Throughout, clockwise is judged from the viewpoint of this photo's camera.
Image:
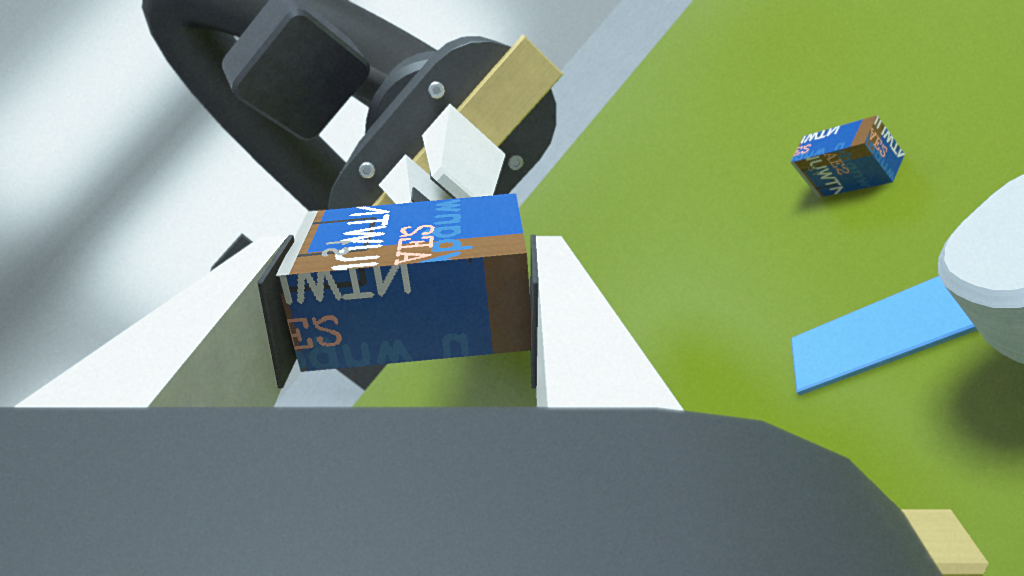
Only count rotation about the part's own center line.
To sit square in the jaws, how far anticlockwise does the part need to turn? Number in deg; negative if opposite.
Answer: -3.9
